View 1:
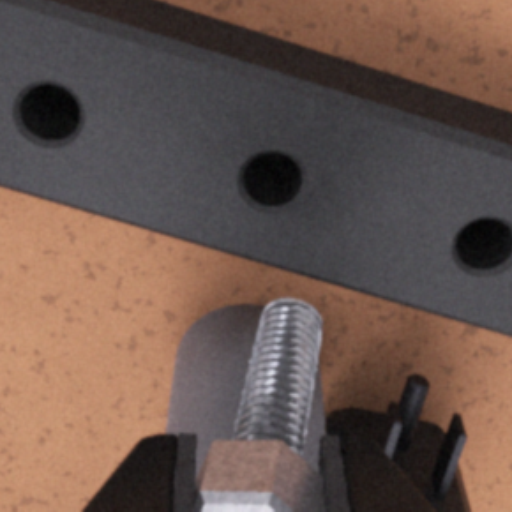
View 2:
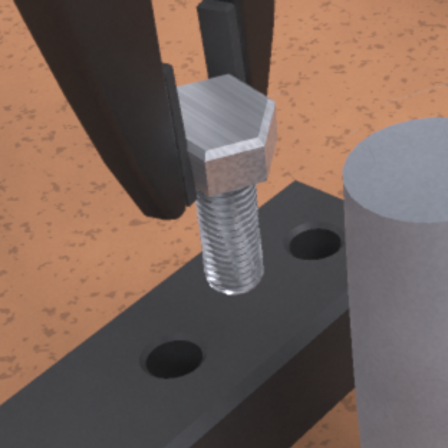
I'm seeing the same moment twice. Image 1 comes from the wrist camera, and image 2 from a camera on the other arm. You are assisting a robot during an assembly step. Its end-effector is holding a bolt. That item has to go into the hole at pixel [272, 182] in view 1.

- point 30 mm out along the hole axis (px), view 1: [273, 276]
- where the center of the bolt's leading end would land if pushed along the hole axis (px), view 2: [252, 357]
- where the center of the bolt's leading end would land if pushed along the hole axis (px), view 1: [289, 255]
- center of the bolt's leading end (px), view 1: [292, 319]
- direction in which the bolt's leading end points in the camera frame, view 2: [-0.07, 0.53, 0.85]
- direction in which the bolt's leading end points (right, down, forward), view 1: [0.19, -0.50, 0.84]
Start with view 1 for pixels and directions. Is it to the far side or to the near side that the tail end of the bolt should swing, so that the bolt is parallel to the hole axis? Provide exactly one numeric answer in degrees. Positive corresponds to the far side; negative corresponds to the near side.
-10
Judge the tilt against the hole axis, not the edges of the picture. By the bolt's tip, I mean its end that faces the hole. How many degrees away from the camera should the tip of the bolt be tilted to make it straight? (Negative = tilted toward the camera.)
10°
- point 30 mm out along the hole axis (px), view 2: [136, 221]
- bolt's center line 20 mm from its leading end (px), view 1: [272, 422]
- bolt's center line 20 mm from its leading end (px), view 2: [225, 193]
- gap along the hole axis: 19.5 mm
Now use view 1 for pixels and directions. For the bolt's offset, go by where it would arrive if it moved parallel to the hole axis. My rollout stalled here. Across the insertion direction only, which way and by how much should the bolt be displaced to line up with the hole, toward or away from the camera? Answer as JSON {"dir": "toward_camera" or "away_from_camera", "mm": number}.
{"dir": "toward_camera", "mm": 14.5}
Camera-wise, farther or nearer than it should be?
Farther
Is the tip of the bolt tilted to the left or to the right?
The tip is tilted to the right.
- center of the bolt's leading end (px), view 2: [234, 273]
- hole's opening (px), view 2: [173, 355]
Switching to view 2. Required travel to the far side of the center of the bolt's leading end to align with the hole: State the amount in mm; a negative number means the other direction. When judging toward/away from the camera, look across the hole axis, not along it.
+5.5
